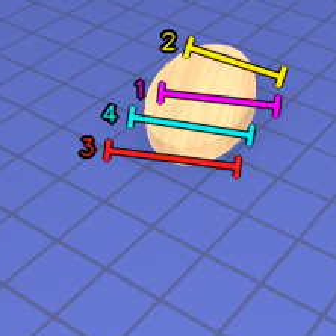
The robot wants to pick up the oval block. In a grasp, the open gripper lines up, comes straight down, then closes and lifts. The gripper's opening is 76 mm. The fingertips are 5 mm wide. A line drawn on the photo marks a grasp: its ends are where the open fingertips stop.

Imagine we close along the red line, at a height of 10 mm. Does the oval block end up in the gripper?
No.
